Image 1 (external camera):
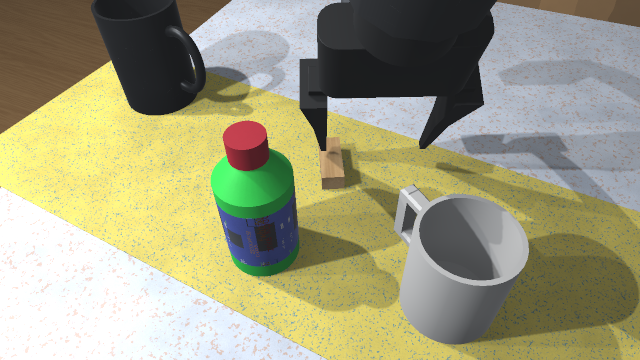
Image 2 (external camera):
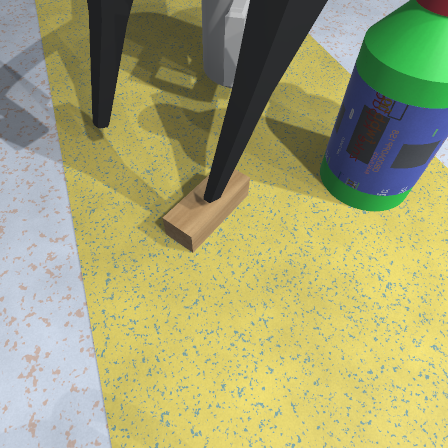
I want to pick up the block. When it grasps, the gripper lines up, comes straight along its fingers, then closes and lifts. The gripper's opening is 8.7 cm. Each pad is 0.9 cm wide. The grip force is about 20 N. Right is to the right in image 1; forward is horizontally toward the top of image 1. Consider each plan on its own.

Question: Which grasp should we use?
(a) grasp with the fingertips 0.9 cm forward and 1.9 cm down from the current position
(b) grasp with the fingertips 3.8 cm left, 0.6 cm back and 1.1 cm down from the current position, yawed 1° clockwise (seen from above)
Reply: (b)

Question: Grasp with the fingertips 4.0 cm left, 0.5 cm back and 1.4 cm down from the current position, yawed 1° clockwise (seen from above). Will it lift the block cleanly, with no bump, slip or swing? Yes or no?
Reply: Yes

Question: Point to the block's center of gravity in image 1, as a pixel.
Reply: (330, 162)

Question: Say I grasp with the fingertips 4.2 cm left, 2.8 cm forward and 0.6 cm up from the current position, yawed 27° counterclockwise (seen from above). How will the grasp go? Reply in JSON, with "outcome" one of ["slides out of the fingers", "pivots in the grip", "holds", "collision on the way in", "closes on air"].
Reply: {"outcome": "closes on air"}

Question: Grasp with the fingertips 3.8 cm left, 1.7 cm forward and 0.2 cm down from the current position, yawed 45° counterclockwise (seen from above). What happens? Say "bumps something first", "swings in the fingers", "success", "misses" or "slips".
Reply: misses

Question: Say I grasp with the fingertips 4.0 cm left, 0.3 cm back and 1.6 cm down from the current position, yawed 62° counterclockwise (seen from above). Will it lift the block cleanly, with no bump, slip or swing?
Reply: Yes
